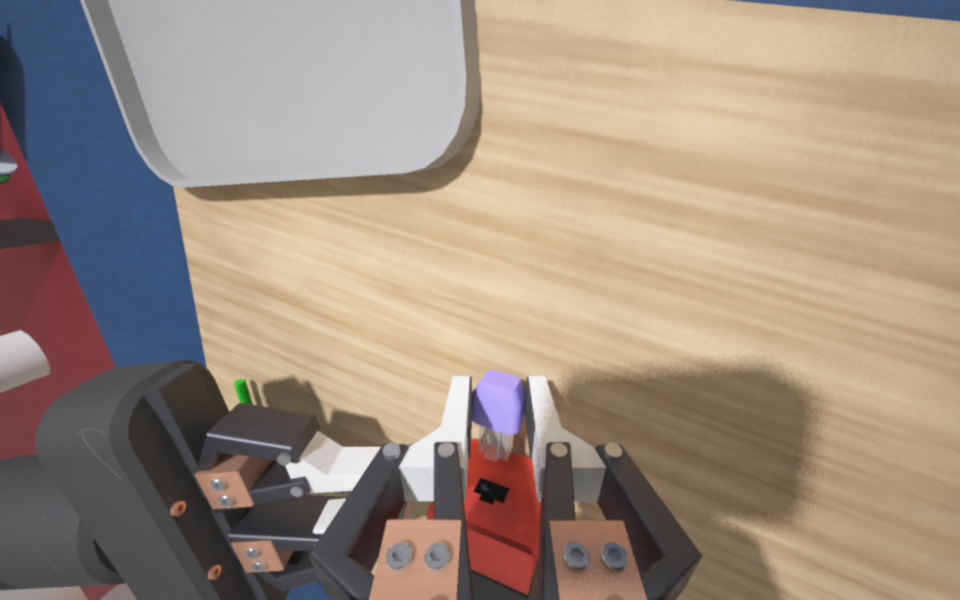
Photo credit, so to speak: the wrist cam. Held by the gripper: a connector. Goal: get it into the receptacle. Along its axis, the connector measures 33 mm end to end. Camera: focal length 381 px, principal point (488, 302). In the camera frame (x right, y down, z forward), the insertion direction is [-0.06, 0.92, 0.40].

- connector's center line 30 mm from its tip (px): (500, 386)
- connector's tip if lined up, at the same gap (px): (493, 468)

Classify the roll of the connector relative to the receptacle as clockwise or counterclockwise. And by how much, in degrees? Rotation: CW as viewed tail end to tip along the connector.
0°
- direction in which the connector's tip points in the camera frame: [-0.06, 0.92, 0.40]

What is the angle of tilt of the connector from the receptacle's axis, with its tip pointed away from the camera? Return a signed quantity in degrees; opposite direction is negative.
0

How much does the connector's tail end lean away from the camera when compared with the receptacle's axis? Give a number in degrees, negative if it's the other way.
0
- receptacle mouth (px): (491, 490)
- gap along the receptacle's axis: 11.0 mm

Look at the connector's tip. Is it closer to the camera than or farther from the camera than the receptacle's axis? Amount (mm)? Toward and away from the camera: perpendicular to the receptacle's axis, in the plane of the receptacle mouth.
farther, 8.8 mm

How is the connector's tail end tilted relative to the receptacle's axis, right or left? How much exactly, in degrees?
0°
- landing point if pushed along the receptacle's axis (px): (493, 471)
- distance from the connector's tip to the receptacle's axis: 8.8 mm
